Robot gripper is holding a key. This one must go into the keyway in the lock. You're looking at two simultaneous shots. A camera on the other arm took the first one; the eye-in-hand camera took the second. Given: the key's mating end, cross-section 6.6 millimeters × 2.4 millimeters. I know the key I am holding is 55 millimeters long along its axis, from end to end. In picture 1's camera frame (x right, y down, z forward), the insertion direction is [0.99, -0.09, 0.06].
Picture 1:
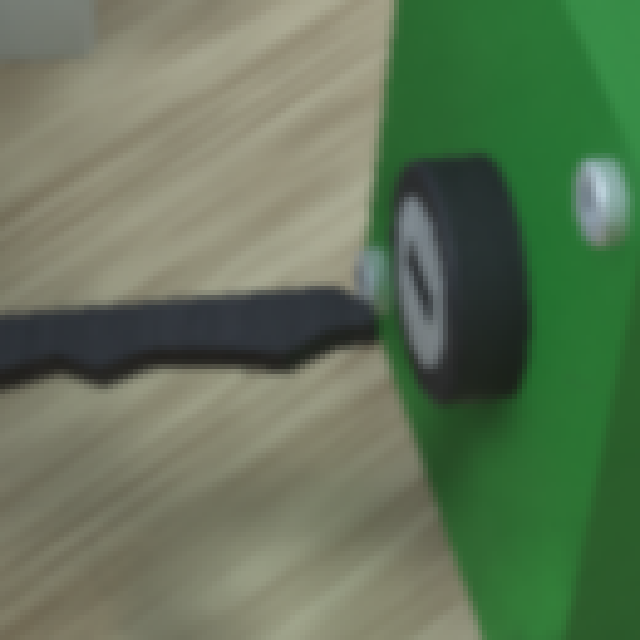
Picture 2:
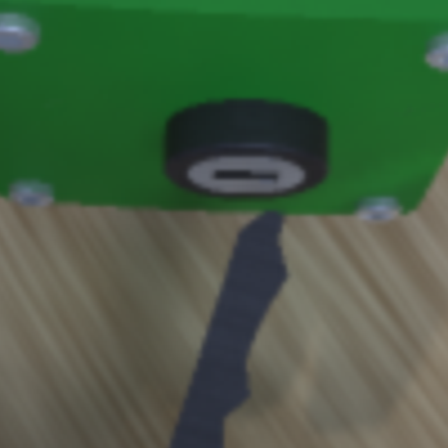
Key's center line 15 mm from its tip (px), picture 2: [235, 341]
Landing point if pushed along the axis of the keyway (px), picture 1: [432, 318]
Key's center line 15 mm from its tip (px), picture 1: [173, 341]
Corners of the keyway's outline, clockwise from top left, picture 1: [410, 235], [434, 302], [430, 330], [406, 263]
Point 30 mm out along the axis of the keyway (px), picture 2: [238, 440]
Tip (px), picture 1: [375, 324]
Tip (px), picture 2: [276, 212]

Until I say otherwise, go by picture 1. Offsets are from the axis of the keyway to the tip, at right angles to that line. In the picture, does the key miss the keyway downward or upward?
It misses downward in the picture.

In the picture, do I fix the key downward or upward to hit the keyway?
Fix it upward in the picture.

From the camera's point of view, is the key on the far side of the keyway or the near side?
The near side

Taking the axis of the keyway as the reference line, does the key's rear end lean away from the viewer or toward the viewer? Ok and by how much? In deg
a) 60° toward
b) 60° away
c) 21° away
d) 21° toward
c

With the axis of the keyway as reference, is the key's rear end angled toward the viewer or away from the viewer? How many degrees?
21° away
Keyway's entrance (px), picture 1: [420, 282]
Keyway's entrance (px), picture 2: [246, 175]
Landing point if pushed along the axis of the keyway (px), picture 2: [277, 177]

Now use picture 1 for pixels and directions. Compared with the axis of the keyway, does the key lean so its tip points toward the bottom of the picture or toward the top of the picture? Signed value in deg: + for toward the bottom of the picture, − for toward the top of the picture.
1
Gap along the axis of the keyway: 4 mm
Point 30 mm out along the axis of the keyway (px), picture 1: [17, 322]

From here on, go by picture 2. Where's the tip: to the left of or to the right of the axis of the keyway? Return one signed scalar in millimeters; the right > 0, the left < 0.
3
